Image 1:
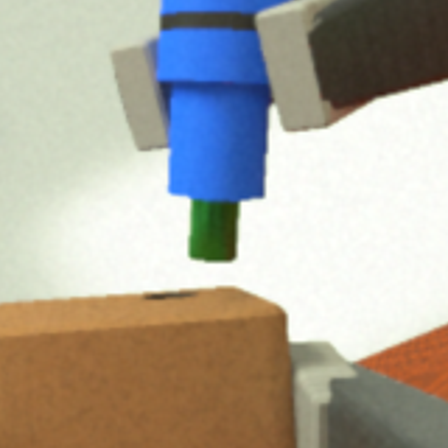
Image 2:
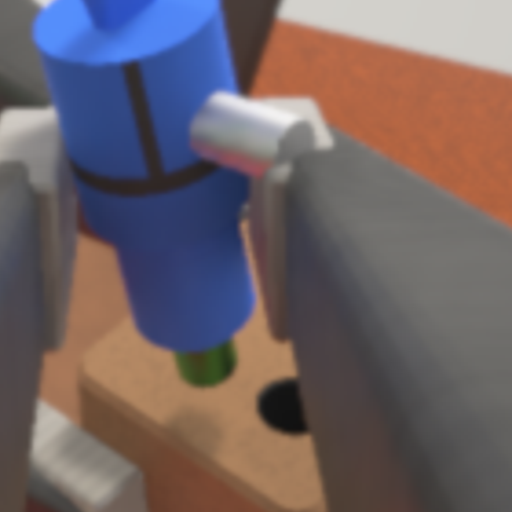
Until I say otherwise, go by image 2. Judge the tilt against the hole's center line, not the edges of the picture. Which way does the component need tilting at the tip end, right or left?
Left

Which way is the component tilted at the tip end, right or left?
Right

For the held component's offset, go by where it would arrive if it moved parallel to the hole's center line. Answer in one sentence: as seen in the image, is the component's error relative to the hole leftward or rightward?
Its error is leftward.

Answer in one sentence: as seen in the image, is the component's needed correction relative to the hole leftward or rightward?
Its needed correction is rightward.
